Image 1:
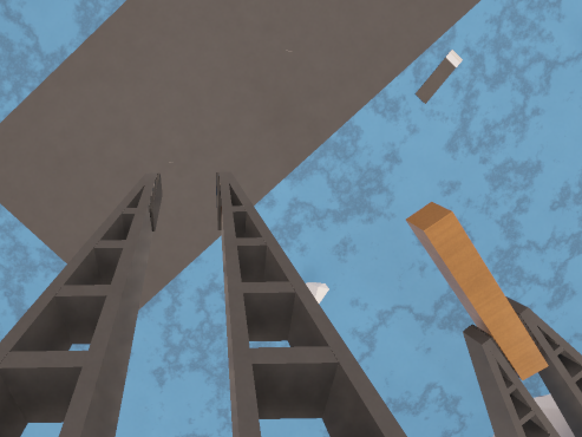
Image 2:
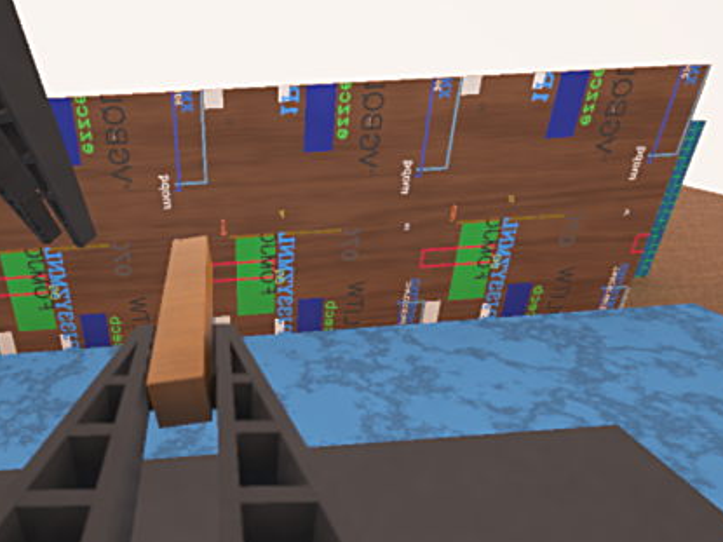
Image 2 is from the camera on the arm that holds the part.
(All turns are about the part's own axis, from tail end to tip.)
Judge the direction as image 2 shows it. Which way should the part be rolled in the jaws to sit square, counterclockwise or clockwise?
clockwise
